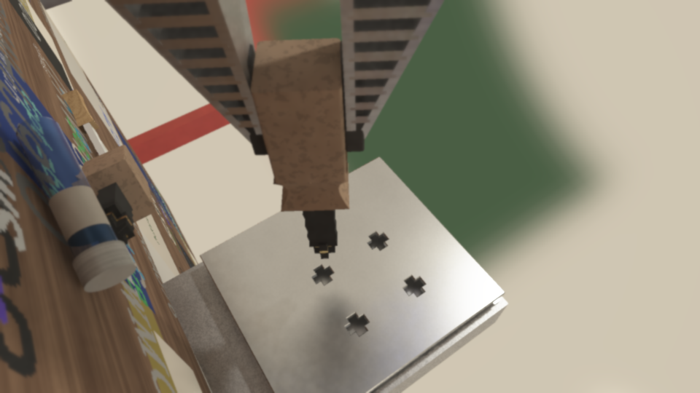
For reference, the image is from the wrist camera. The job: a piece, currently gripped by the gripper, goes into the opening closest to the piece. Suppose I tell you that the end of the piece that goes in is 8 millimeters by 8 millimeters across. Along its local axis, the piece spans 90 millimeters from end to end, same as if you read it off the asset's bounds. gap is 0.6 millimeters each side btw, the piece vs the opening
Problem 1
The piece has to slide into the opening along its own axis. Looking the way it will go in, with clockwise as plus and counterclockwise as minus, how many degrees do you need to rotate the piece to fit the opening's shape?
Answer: -32°
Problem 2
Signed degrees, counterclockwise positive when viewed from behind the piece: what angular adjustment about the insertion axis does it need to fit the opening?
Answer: +32
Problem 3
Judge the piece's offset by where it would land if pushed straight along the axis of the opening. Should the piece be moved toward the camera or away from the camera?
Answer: away from the camera
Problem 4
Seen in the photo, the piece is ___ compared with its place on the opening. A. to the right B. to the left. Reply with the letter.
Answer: A
